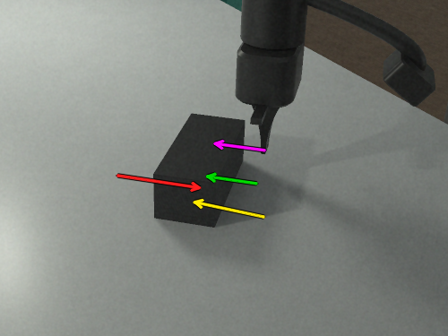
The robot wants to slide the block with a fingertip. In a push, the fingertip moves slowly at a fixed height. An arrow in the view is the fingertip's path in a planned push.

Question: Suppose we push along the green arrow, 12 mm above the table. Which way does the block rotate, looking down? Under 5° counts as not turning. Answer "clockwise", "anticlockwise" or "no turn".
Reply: no turn
